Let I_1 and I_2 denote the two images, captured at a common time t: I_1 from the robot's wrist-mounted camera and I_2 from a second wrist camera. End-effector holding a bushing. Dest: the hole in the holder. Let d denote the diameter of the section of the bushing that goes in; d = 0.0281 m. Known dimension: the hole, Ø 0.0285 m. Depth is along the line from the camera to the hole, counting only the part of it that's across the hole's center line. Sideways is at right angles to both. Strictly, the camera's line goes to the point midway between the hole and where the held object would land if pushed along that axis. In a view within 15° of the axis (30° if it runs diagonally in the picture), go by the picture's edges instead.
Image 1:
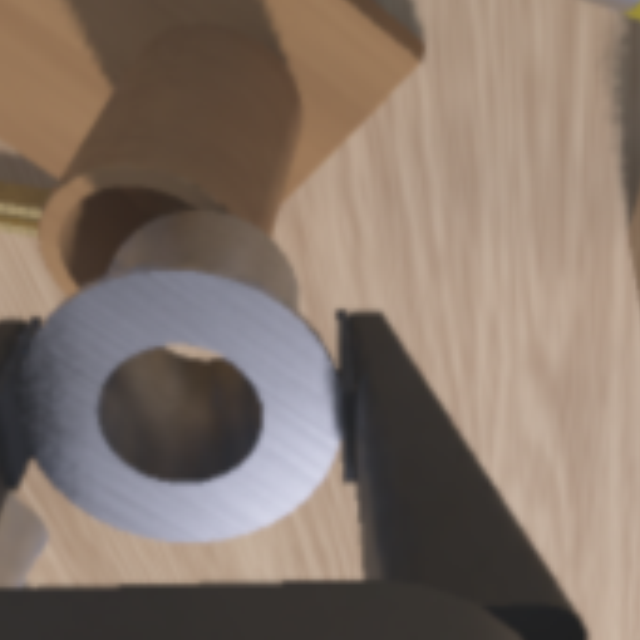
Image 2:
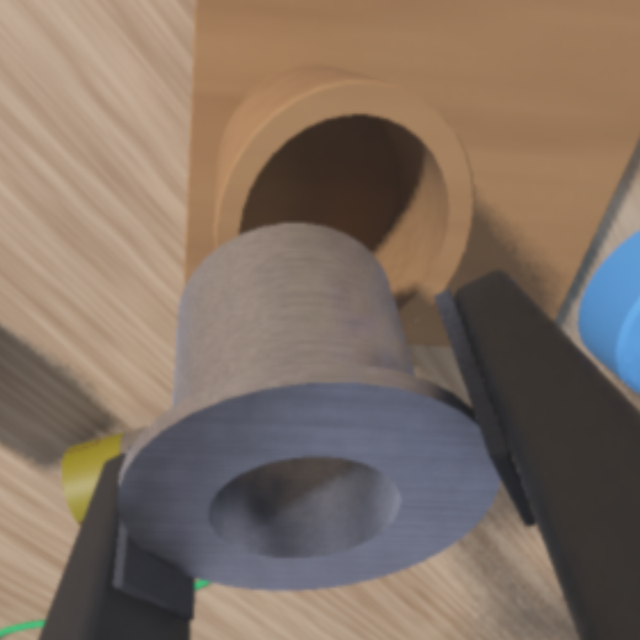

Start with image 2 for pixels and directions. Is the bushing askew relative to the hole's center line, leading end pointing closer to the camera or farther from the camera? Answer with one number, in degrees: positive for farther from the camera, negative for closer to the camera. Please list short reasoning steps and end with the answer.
Leading end at [283, 324]
20 mm back along its center line: [295, 440]
If it were straight, that would be at [298, 398]
The difference has a component of 41.6 px farther from the camera
At about 7.8 px/mm, that's 41.6 / 7.8 = 5.3 mm
Its tail end leans asin(5.3 / 20) = 15° that way, so its leading end points closer to the camera
So: -15
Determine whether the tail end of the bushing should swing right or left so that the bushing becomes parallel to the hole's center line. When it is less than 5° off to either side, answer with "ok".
right
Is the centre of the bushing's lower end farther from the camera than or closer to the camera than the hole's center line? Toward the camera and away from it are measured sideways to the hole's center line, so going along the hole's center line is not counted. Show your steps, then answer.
Image 2: leading end at [283, 324], hole at [342, 237]
Image 1: leading end at [203, 300], hole at [147, 261]
Let g be the gap along the axis, d the offset away from image 2's camera, and s the offset to the right in image 2
s ≈ -11.1 mm
In image 2 it looks 4.5 mm out along the axis: 0.31 g + 0.93 d + 0.19 s = 4.5
In image 1 it looks 2.0 mm out along the axis: 0.68 g - 0.7 d + 0.21 s = 2.0
Solving: g = 10.2 mm, d = 3.7 mm
So: farther
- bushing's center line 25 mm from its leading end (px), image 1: [185, 394]
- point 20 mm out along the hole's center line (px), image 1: [108, 350]
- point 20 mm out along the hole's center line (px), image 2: [371, 287]
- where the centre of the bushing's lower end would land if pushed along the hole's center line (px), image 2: [277, 296]
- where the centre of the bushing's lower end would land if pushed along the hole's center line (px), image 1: [218, 257]
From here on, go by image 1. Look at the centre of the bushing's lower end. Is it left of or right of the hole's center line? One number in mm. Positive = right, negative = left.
9.9
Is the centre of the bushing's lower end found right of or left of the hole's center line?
right
